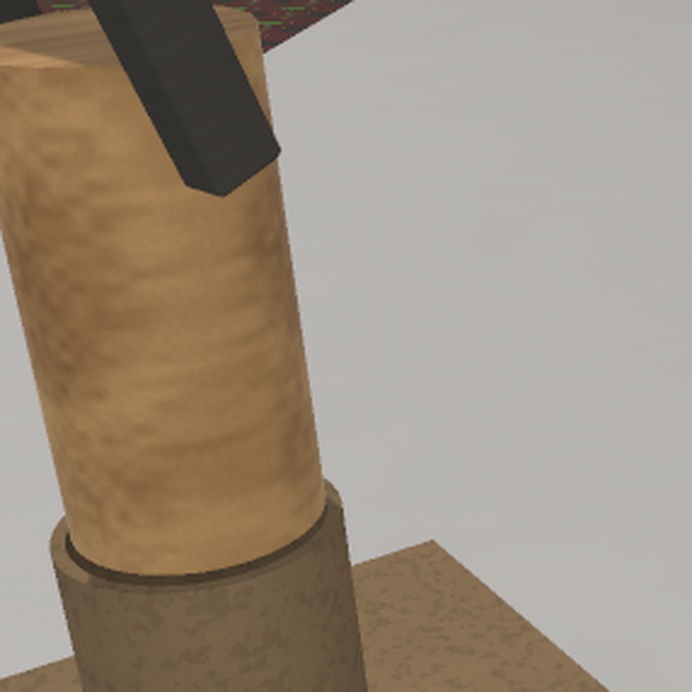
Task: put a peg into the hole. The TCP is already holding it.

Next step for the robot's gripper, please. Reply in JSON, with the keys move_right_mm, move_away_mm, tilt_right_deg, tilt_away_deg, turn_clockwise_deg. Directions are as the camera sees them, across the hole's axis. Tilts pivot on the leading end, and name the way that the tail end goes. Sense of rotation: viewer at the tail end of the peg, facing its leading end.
{"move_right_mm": -0.4, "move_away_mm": 0.2, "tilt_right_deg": 0, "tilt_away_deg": 0, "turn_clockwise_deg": 0}
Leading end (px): (199, 512)
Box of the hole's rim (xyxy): [65, 464, 327, 586]
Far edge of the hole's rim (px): (188, 467)
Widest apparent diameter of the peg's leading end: 257 px
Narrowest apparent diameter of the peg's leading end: 111 px
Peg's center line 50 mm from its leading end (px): (128, 124)
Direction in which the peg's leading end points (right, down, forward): [0.03, 0.88, 0.48]
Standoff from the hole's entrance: 0.13 cm
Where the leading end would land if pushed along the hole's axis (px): (201, 521)
